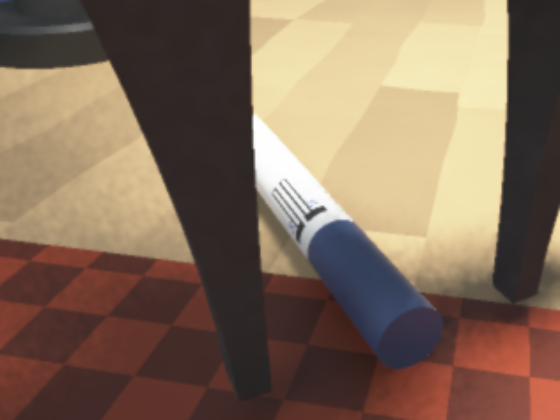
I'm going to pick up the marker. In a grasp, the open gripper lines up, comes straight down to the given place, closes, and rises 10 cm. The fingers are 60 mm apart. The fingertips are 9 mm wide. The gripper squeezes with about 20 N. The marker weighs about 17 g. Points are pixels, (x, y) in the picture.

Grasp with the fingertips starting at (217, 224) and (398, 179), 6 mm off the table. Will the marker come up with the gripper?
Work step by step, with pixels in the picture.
Way in: clear.
The fingers overlap it by 10 mm from their tips.
Width at the pads: 15 mm
Once gripped, the pads press on it head-on.
Weight: about 17 g
Center of mass: (296, 197), 0 mm horizontally from the middle of where it's gripped
The pads can hold that.
Answer: Yes.
